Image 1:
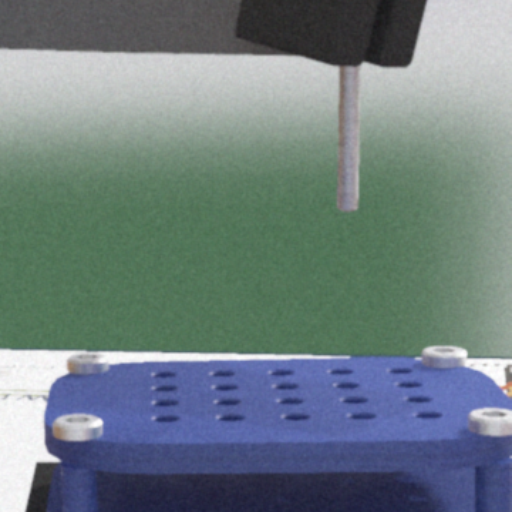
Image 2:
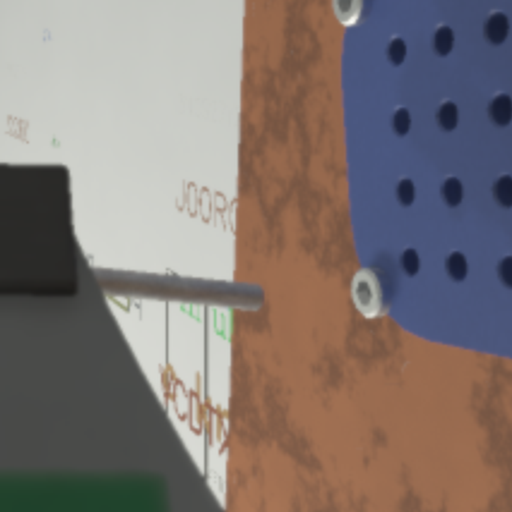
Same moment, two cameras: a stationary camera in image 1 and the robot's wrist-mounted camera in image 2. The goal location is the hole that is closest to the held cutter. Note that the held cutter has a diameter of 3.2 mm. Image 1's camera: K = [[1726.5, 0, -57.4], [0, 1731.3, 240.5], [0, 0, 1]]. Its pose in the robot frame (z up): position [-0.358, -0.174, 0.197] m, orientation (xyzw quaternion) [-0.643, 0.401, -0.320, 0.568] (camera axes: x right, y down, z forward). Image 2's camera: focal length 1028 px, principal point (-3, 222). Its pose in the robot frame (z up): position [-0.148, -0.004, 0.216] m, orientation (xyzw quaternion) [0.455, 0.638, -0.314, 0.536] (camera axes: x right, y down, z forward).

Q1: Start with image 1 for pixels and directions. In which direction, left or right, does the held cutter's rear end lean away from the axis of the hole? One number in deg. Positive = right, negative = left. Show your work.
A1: Leading end at (347, 208)
20 mm back along its center line: (349, 85)
If it were straight, that would be at (346, 81)
The difference has a component of 3.4 px right
At about 6.66 px/mm, that's 3.4 / 6.66 = 0.5 mm
Its rear end leans asin(0.5 / 20) = 1° that way, so its leading end points left
Final answer: +1
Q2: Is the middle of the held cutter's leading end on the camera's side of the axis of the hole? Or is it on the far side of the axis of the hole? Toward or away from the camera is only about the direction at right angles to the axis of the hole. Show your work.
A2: Image 1: leading end at (347, 208), hole at (340, 371)
Image 2: leading end at (259, 297), hole at (455, 266)
Let g be the gap along the axis, d the offset away from image 1's camera, and s the offset to the right in image 1
s ≈ 1.4 mm
In image 1 it looks 25.5 mm out along the axis: 0.97 g + 0.23 d = 25.5
In image 2 it looks 1.1 mm across the axis (down is positive): 0.97 d - 0.24 s = 1.1
Solving: g = 25.9 mm, d = 1.5 mm
Final answer: Far side
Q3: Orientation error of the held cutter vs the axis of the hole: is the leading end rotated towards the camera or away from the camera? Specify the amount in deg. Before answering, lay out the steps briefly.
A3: If it were straight, the held cutter would be seen about 82° from end-on
It's seen about 71° from end-on
Its rear end leans 82 - 71 = 11° towards the camera, so its leading end points away from the camera
Final answer: Away, 11 degrees
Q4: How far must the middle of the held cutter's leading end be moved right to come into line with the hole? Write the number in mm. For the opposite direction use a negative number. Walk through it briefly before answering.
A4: Leading end at (347, 208), hole at (340, 371)
Gap along the axis ≈ 25.8 mm
Pushed straight in, it lands at (348, 369)
Its miss has a component of 8.7 px right
Scale that way ≈ 6.45 px/mm
Offset = 8.7 / 6.45 = 1.3 mm
Final answer: -1.3
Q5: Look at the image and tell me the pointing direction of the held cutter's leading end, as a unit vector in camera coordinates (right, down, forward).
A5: [0.06, 0.94, 0.34]
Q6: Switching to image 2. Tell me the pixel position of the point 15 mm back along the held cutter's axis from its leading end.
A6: (140, 285)
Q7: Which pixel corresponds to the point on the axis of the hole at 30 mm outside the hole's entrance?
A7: (231, 291)
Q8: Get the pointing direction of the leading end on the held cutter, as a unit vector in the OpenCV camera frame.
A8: [0.97, 0.11, 0.23]
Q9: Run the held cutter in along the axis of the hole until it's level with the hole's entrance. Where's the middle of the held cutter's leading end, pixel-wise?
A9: (448, 275)
